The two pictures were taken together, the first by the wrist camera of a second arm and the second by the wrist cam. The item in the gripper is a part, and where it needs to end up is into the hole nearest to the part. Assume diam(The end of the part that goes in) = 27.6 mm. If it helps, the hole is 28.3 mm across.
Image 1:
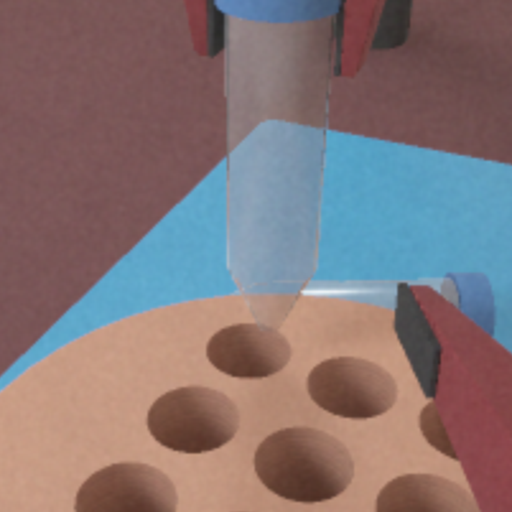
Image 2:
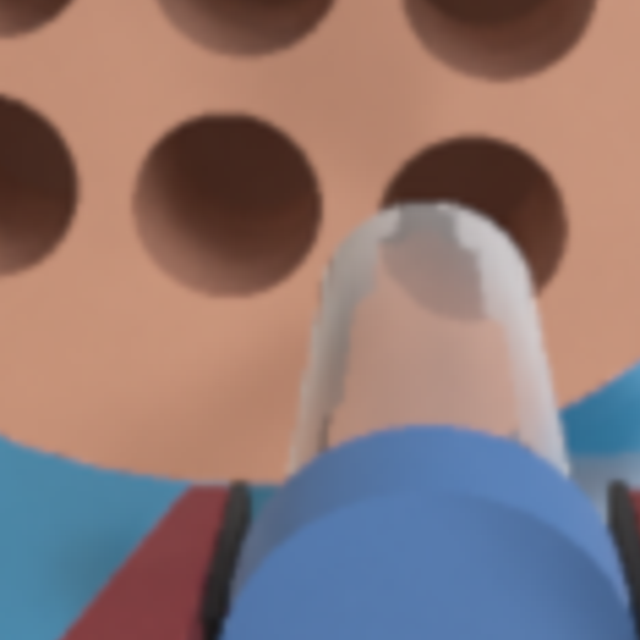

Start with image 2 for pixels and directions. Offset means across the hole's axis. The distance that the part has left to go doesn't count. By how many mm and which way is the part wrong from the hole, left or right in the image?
6.9 mm left
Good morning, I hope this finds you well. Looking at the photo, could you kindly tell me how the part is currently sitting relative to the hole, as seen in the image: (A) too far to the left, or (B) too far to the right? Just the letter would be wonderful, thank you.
A
